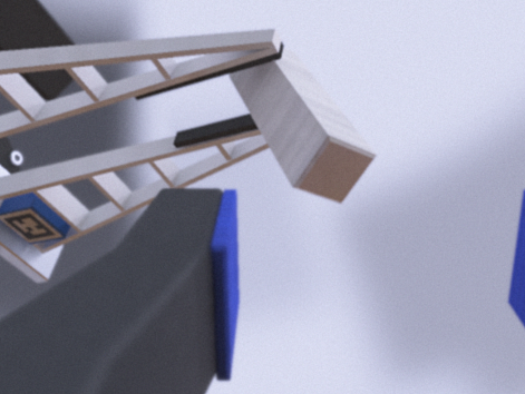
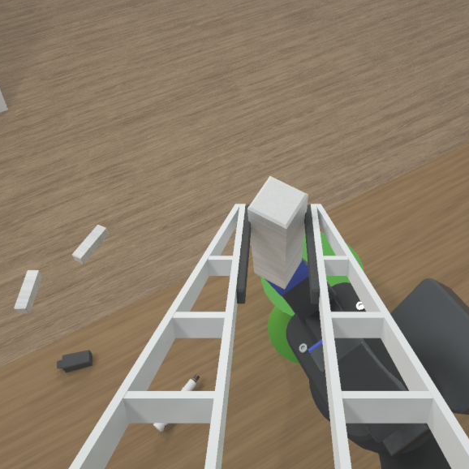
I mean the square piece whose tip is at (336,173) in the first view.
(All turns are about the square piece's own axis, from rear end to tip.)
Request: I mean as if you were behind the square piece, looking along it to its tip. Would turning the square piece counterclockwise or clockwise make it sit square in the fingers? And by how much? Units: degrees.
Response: counterclockwise, 30°

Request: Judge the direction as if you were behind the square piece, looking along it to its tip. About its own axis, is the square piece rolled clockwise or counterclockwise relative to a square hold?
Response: clockwise

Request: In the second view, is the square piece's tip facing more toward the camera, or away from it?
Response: away
